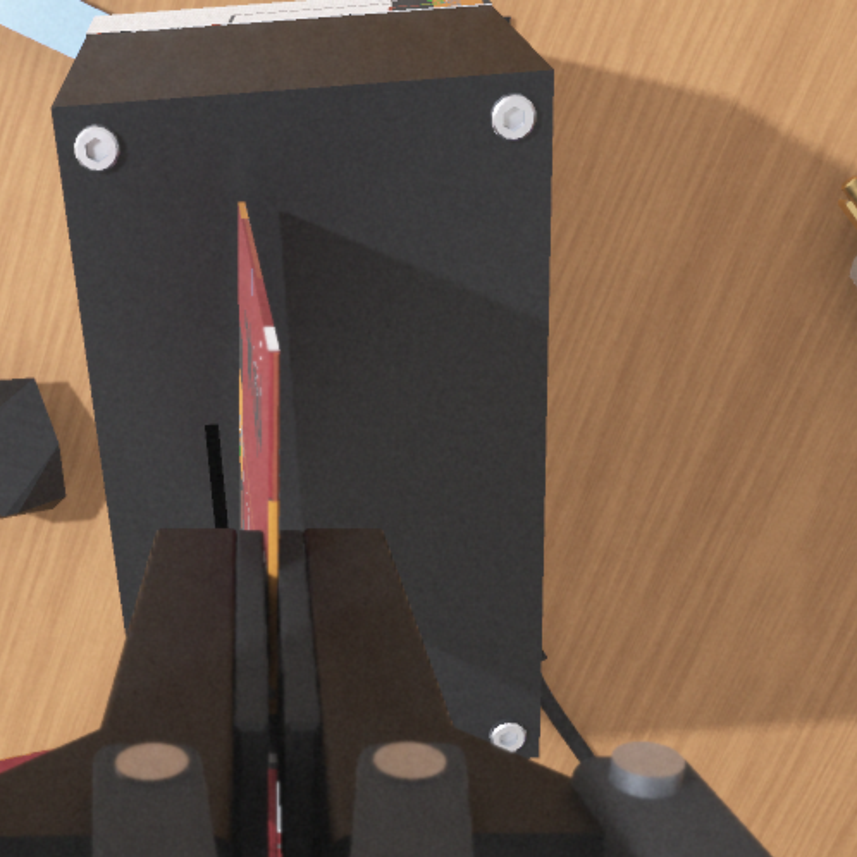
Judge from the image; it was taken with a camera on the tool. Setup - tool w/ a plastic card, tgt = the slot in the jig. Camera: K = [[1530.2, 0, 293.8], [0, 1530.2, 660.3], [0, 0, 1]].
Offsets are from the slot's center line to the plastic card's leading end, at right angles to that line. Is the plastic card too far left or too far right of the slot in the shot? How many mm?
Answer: Right, 2 mm
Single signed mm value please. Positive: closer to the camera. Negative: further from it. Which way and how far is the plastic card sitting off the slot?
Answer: 35
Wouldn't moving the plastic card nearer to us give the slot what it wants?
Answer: No
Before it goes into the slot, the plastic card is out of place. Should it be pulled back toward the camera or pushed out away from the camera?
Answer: Pushed out
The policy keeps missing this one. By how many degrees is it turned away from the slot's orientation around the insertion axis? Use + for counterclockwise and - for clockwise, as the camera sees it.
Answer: -4.5°
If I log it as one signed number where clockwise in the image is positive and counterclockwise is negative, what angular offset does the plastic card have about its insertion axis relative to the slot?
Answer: 4.5°
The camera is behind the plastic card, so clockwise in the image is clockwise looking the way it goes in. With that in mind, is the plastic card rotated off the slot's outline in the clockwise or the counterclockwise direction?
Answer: It's rotated off in the clockwise direction.
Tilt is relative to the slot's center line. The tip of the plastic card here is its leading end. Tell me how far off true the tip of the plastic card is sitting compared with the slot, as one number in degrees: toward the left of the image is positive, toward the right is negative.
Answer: 1.6°
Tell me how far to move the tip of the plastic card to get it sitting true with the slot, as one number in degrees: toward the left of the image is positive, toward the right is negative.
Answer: -1.6°
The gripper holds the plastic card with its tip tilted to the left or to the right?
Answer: The tip is tilted to the left.
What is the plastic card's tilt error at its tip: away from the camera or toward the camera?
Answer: The tip is off by 6.5° away from the camera.
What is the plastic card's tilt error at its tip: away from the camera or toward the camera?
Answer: The tip is off by 6.5° away from the camera.
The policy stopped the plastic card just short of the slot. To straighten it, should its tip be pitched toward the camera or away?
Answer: Its tip should be pitched toward the camera.
